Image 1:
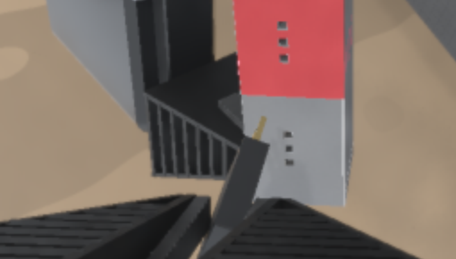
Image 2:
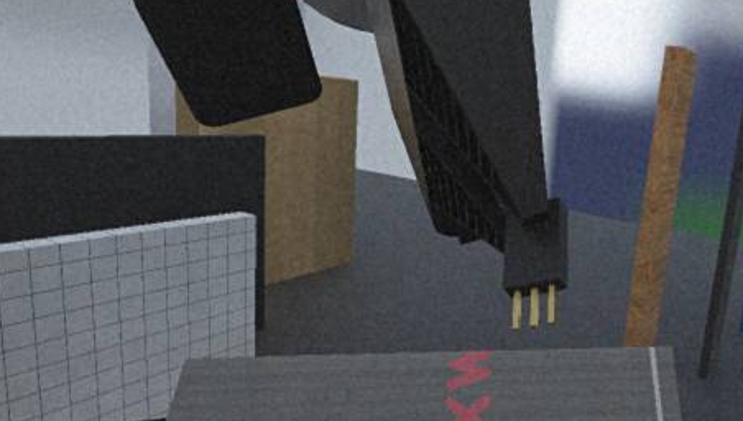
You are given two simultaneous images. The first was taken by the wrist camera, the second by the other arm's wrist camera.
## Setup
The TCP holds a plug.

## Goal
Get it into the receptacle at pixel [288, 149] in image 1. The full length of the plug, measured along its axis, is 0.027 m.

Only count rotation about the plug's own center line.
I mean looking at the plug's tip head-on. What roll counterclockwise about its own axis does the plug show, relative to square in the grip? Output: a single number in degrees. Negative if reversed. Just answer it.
23
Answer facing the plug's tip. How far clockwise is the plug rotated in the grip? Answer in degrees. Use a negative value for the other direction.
-23
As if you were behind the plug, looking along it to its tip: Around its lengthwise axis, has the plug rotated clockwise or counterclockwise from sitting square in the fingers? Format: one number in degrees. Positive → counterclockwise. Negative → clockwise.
-23
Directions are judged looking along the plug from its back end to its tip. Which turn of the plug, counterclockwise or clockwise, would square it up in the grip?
counterclockwise
